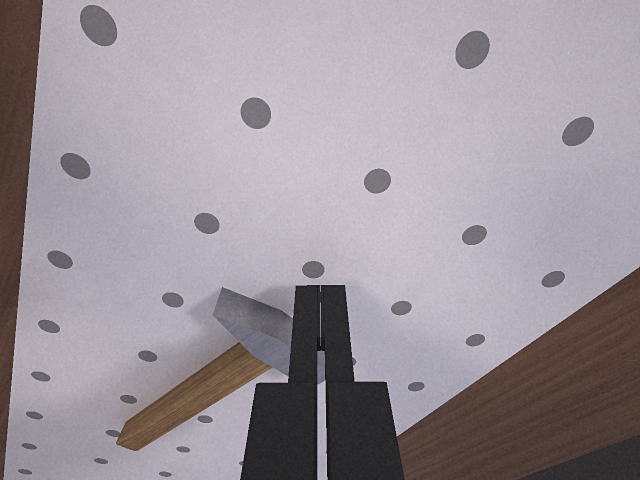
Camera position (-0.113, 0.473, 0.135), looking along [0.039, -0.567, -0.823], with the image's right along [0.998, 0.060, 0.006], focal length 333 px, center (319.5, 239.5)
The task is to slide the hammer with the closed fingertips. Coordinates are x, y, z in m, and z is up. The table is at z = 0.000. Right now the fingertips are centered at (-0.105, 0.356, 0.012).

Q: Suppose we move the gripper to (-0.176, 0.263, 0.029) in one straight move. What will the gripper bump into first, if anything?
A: The hammer

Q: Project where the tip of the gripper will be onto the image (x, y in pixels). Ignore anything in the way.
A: (195, 419)
